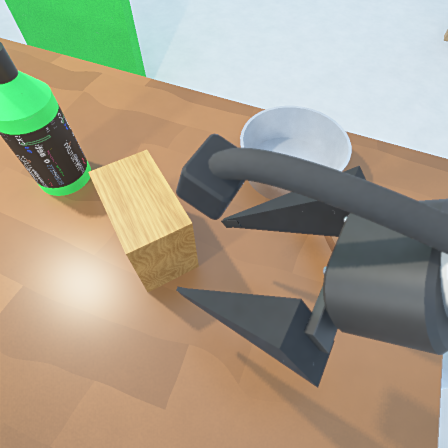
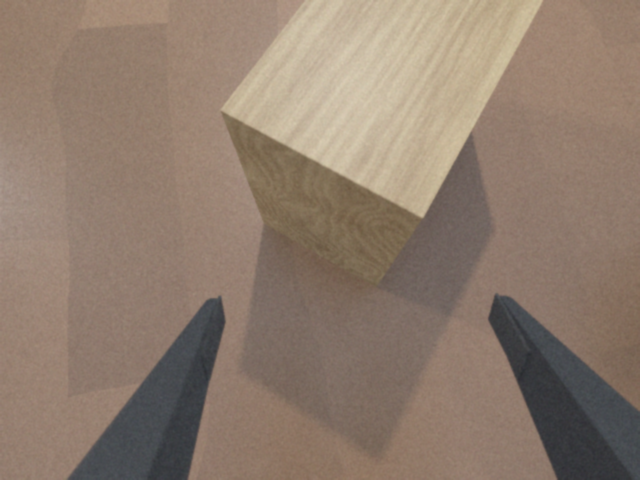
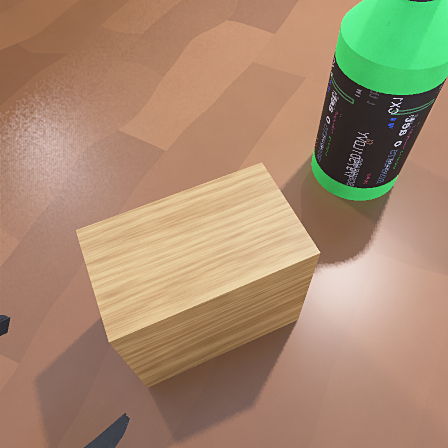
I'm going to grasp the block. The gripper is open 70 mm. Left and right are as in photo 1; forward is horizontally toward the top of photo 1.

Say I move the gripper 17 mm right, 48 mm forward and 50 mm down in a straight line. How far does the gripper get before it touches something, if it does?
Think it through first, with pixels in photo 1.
Path of the gripper's tip: [203, 255] to [223, 235]
Height above the table: 72 mm to 22 mm
Nothing is in the way.
Answer: All the way
